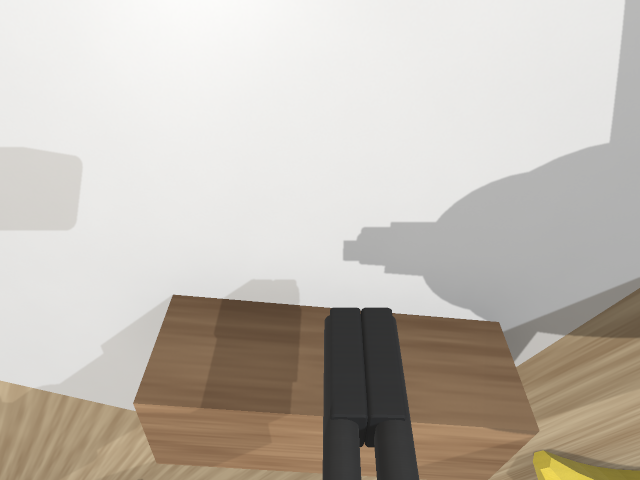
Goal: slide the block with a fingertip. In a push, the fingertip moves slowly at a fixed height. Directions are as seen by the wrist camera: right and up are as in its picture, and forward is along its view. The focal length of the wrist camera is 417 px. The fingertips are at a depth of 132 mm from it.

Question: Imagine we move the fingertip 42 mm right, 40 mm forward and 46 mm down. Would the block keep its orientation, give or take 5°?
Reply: No
